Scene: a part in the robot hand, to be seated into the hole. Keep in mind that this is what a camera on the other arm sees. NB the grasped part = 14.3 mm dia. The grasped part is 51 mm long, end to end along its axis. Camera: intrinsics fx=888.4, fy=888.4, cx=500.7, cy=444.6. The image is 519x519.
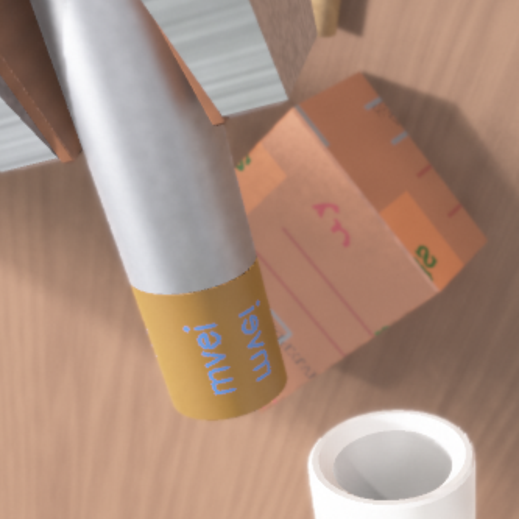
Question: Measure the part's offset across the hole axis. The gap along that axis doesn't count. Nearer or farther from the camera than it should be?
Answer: farther

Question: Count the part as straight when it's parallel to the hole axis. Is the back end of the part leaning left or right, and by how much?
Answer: Left, 5°

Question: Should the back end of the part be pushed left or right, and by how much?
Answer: Right, 5°

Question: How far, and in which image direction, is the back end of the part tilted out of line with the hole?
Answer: 5° to the left

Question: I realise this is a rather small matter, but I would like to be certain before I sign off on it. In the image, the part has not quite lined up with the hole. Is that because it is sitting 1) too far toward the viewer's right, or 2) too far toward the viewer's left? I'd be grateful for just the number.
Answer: 2

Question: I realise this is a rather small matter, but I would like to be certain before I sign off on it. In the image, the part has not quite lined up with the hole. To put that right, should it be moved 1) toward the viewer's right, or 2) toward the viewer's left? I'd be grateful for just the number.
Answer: 1
